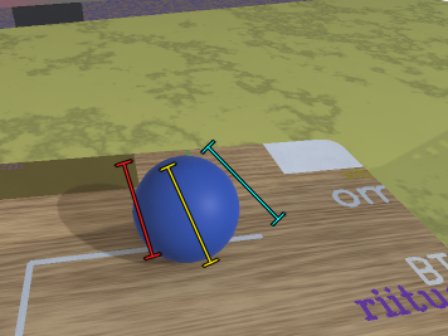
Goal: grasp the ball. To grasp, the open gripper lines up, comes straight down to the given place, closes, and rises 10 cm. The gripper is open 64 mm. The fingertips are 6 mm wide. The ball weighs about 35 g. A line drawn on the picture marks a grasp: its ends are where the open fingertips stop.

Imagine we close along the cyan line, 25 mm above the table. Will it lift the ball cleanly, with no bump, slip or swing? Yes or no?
No
